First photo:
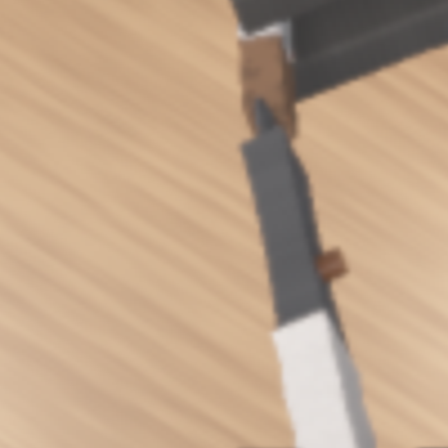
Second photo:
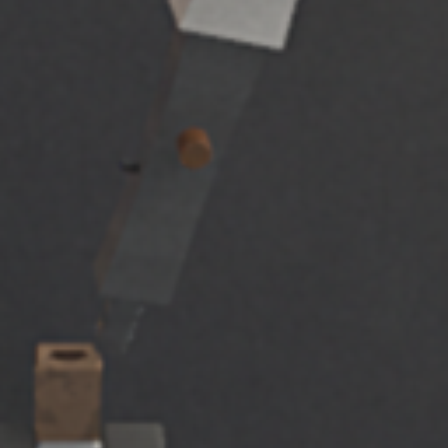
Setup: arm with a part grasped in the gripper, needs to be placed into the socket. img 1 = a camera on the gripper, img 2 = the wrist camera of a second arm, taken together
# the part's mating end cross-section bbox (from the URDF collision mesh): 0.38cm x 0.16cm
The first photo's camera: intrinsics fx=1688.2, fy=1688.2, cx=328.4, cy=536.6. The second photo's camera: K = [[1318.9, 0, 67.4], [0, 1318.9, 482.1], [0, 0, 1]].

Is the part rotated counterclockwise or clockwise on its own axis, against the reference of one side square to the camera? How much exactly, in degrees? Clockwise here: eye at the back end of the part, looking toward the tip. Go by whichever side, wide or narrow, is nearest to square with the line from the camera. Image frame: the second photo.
Can't tell exactly from this view: somewhere between 3° counterclockwise and 49° counterclockwise. A closer look or another angle would help.
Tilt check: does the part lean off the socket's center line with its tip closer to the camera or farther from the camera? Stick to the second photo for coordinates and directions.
farther
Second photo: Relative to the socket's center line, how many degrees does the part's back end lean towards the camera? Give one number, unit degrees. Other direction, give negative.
9
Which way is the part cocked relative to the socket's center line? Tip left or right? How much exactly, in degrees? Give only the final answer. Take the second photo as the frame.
left, 15°
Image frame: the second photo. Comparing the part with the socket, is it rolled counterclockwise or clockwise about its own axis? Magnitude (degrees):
Unclear from this view: somewhere between 5° clockwise and 26° counterclockwise. I'd look again from closer, or from another side.
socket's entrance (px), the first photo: (271, 127)
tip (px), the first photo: (262, 109)
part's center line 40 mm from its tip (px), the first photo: (320, 372)
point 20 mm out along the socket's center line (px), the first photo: (281, 284)
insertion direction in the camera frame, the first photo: [-0.07, -0.92, 0.38]
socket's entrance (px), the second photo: (67, 354)
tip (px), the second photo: (107, 350)
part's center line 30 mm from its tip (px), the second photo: (197, 100)
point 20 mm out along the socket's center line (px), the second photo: (67, 176)
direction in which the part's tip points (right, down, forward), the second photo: [-0.25, 0.69, 0.67]
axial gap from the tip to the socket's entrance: 0.5 mm
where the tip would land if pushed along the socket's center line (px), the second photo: (107, 354)
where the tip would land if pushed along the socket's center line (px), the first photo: (262, 105)
